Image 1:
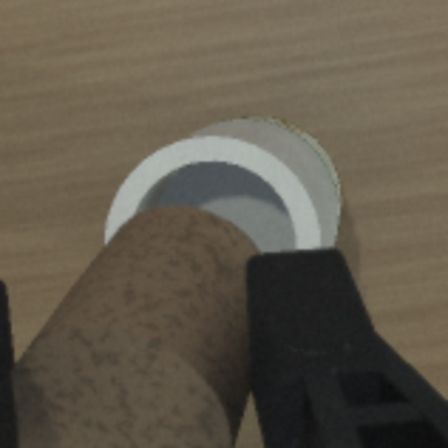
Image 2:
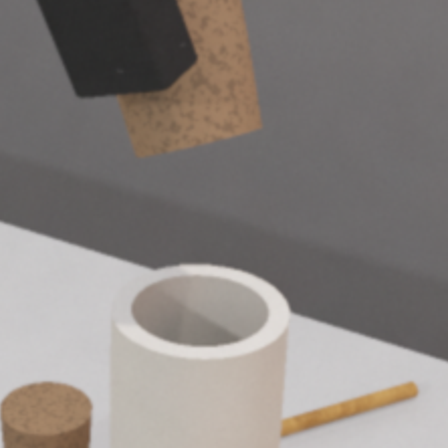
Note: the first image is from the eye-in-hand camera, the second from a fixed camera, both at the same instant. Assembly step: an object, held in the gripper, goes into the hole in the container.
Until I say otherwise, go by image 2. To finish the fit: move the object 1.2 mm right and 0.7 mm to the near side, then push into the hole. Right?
No. Tilt the object's rear end 16 degrees right and 23 degrees to the near side, pivoting on its leading end. Then make that move, and push it straight in.
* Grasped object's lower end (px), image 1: (187, 281)
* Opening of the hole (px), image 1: (211, 245)
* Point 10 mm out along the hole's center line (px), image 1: (204, 252)
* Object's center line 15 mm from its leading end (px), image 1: (150, 357)
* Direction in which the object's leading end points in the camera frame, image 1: [0.25, -0.41, 0.88]
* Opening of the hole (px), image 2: (200, 309)
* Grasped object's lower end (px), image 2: (199, 142)
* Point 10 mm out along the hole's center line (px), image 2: (202, 257)
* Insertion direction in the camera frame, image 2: [-0.04, 0.86, 0.50]
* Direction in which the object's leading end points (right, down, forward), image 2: [0.23, 0.96, 0.13]
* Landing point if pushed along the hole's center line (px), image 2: (193, 307)
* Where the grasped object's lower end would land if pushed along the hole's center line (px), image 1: (212, 255)

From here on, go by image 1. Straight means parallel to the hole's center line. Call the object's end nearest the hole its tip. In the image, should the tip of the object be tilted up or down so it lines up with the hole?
down
